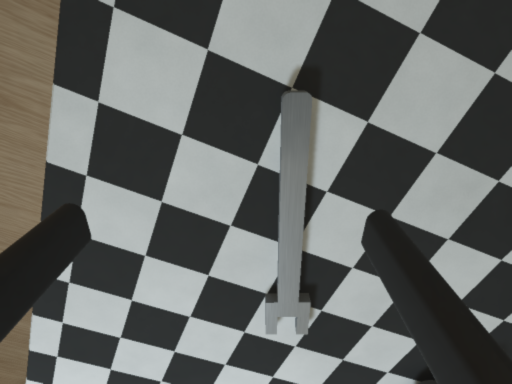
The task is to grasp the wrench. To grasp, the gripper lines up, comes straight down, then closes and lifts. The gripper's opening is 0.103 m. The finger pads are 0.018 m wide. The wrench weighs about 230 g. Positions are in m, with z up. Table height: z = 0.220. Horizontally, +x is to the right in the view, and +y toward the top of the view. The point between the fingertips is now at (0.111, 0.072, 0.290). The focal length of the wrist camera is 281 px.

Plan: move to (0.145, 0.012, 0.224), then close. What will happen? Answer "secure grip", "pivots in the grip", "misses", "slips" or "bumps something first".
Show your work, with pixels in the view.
Open fingertips: (213, 244) and (363, 247)
Their height above the table: 0.004 m
Way in: clear.
The fingers overlap it by 0.005 m from their tips.
Width at the pads: 0.015 m
Once gripped, the pads press on it head-on.
Weight: about 230 g
Center of mass: (289, 246), 0.000 m horizontally from the middle of where it's gripped
The pads can hold that.
Answer: secure grip
